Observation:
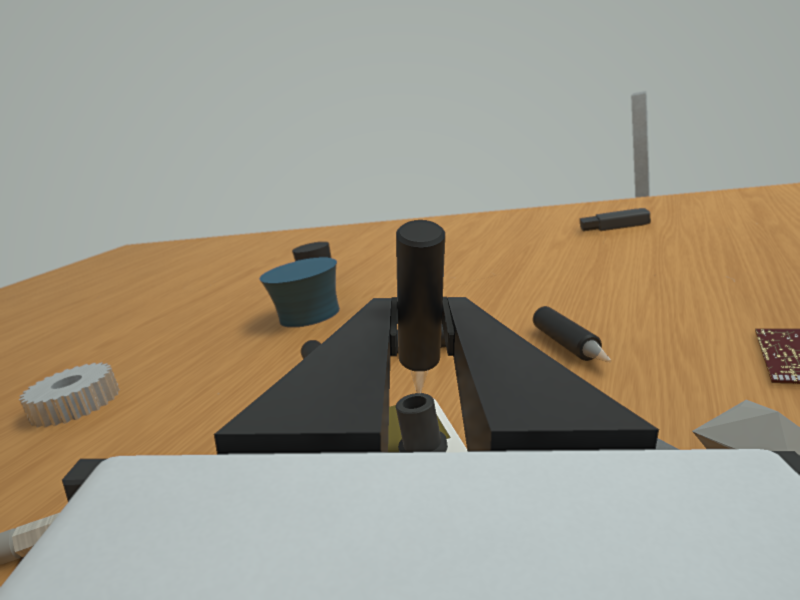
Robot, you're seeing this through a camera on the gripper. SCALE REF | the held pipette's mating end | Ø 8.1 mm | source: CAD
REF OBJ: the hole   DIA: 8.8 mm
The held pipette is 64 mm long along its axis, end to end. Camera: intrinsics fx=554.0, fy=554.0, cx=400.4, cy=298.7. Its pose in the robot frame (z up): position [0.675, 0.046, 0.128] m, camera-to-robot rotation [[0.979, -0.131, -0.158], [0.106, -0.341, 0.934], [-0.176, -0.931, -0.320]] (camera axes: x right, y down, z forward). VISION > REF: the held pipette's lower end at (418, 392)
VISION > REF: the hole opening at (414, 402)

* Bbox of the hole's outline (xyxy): [402, 396, 426, 408]
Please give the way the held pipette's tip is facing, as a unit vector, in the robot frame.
[-0.19, 0.31, -0.93]
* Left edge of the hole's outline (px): (402, 404)
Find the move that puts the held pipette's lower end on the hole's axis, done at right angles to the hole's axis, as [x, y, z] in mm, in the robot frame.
[-3.3, 6.3, 0.0]
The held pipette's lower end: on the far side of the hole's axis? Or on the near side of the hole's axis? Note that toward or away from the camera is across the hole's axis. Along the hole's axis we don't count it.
Near side
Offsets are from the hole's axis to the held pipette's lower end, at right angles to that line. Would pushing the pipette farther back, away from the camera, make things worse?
No
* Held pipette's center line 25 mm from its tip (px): (419, 338)
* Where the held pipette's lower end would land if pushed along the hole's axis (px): (422, 410)
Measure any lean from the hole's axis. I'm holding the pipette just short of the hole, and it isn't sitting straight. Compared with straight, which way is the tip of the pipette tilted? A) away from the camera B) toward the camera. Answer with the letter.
A
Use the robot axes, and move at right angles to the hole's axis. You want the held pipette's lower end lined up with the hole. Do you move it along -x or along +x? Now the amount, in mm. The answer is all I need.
3.3 mm -x
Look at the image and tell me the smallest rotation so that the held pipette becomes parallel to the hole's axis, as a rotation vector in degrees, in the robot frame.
[-18, -11, 0]
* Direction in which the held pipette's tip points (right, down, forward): [0.01, 0.78, 0.62]
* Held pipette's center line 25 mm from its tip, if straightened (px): (406, 325)
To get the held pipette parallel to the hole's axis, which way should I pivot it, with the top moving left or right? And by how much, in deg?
7 degrees left
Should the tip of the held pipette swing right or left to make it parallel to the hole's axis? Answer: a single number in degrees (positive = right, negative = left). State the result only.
7
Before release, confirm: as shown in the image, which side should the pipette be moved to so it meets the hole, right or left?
Left
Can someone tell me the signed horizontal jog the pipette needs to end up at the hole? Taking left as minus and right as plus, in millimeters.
-2.1 mm
